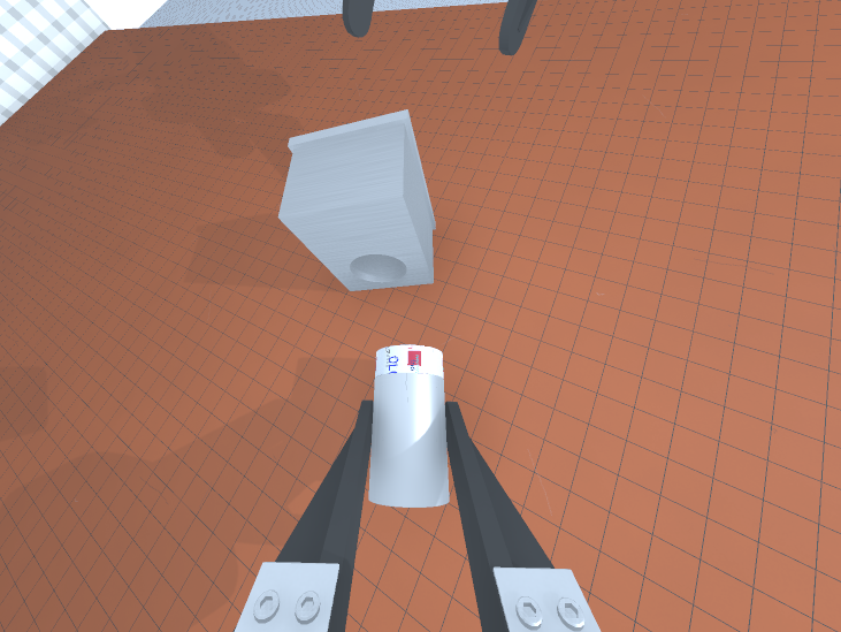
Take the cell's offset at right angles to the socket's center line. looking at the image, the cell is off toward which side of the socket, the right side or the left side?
the right side

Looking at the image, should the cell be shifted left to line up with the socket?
Yes

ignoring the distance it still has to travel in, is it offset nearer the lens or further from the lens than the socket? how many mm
nearer the lens, 9.8 mm

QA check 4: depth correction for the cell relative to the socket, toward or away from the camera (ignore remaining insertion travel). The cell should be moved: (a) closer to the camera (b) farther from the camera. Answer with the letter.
b

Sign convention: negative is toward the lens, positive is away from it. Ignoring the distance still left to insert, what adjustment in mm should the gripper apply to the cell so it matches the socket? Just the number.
9.8
